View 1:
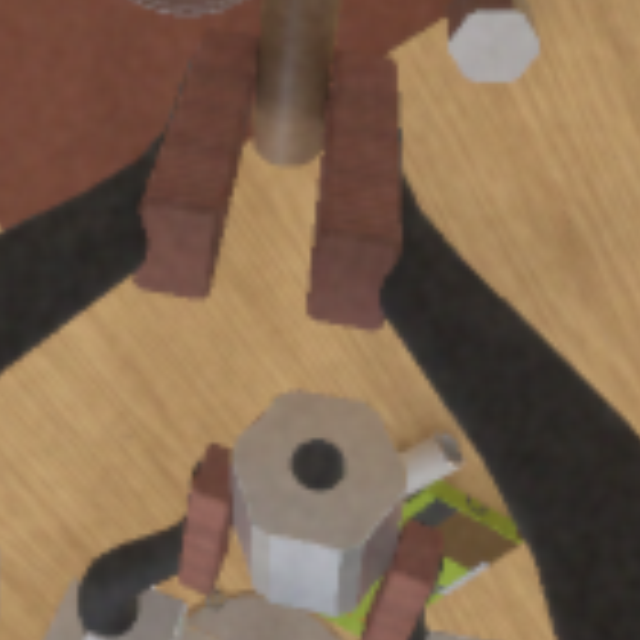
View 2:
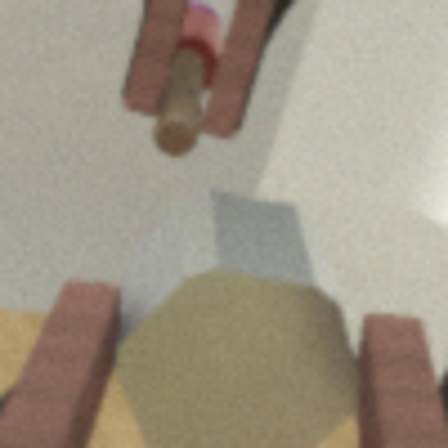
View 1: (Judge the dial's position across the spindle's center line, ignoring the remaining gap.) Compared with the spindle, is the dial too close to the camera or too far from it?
Too close
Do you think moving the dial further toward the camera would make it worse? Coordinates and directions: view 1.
Yes
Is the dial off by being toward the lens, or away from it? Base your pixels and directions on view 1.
Toward the lens, 3.3 mm.
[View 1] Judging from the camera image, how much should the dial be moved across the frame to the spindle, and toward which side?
9.8 mm toward the left
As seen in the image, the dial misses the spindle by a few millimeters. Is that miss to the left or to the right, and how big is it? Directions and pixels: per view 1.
To the right, 9.8 mm
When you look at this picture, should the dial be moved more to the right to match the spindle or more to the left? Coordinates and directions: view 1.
left
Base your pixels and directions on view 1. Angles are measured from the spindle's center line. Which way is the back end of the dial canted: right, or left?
It's canted right.
